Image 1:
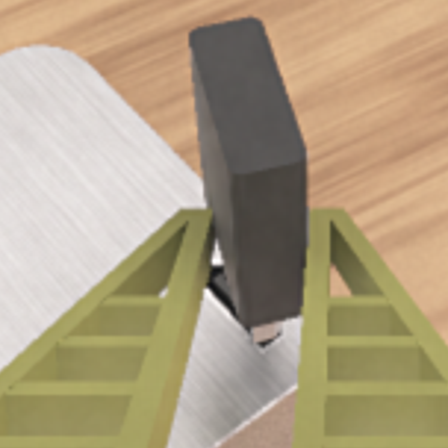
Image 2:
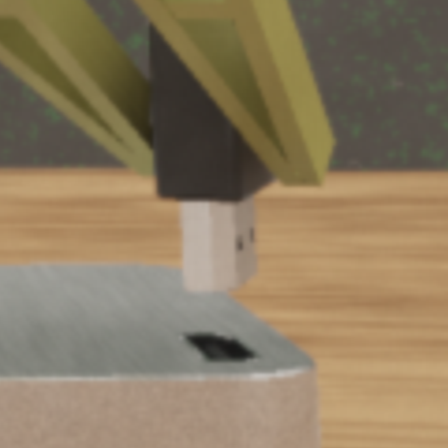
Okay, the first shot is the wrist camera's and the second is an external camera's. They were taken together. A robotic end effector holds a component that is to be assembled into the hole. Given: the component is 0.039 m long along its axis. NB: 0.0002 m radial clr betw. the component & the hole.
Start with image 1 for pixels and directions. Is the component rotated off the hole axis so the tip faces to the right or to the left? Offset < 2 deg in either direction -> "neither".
neither
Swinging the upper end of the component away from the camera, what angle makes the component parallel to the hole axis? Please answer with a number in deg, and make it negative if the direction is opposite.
0.4
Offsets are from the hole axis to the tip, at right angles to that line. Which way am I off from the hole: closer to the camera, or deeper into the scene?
Closer to the camera.
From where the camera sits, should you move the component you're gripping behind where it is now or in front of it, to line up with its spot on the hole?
Behind
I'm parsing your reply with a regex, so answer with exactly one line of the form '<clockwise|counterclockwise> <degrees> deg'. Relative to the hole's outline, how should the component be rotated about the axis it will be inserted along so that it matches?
counterclockwise 24.0 deg
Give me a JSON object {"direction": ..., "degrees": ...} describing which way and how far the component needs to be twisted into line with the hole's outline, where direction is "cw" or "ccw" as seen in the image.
{"direction": "ccw", "degrees": 24.0}
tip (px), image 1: (257, 292)
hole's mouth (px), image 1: (242, 301)
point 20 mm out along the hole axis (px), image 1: (234, 211)
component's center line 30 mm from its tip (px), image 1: (249, 146)
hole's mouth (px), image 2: (220, 347)
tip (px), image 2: (224, 282)
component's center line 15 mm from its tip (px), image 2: (217, 127)
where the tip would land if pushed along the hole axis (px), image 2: (227, 354)
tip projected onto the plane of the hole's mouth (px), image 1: (260, 321)
